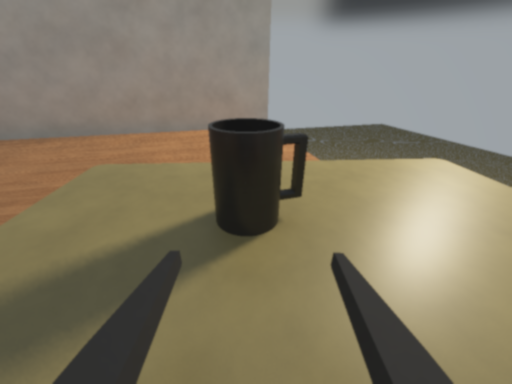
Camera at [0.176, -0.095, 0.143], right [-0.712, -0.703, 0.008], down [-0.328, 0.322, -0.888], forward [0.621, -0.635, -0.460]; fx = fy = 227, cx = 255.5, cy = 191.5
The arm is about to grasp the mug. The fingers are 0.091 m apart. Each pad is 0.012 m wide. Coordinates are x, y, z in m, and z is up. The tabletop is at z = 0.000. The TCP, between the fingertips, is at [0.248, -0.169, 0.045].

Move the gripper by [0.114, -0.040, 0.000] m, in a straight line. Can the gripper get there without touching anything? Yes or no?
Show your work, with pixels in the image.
Path of the gripper's tip: [256, 257] to [204, 181]
Height above the table: 0.045 m to 0.045 m
After 0.091 m, a finger hits the mug at [263, 189].
Answer: No

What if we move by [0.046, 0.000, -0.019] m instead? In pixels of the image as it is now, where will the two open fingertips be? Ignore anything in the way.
[154, 244] and [272, 246]

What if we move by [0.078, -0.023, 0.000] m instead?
[159, 199] and [263, 200]
